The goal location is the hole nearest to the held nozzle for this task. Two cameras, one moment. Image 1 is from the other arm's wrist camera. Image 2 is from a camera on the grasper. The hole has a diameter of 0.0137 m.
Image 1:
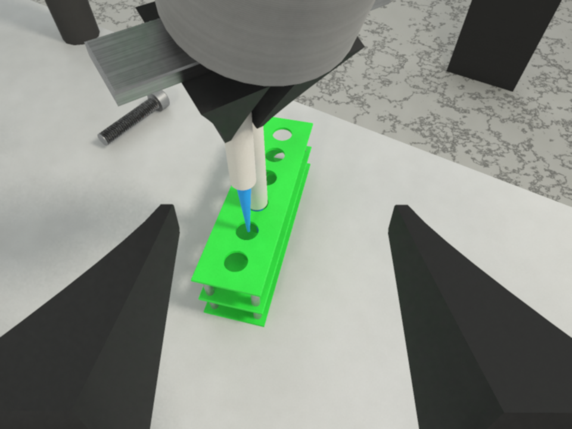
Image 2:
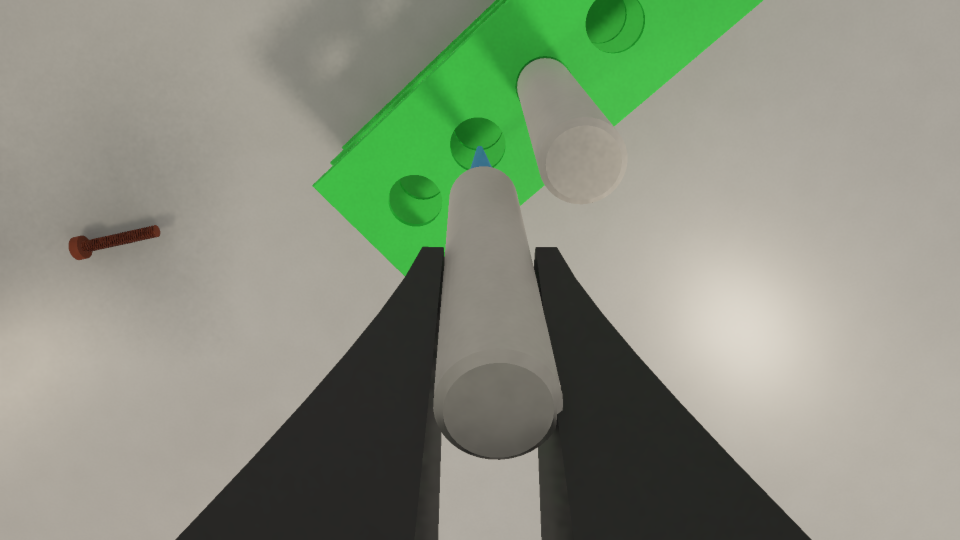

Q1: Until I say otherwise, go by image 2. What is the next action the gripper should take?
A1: It's lined up and straight, so slide it straight in.

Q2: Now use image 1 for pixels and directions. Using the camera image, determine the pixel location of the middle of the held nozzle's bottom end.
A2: (248, 230)

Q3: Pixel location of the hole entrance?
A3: (247, 230)

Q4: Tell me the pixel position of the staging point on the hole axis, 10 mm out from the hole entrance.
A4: (245, 220)

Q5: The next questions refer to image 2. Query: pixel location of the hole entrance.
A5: (477, 145)

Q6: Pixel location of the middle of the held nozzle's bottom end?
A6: (479, 149)

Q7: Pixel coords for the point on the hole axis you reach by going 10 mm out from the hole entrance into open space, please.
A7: (477, 155)

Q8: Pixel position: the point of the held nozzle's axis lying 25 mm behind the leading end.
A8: (481, 175)

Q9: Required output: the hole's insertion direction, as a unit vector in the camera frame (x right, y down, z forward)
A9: [0.00, -0.39, 0.92]

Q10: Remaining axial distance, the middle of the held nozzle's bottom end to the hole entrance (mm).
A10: 0.2 mm

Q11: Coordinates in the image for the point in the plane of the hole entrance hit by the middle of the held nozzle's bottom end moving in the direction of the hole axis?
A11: (479, 148)

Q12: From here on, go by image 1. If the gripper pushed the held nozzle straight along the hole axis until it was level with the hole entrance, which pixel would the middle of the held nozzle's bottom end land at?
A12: (248, 231)

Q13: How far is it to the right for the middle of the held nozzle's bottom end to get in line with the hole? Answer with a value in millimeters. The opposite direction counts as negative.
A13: -0.8

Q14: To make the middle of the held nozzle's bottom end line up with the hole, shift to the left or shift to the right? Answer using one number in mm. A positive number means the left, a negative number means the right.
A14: +0.8
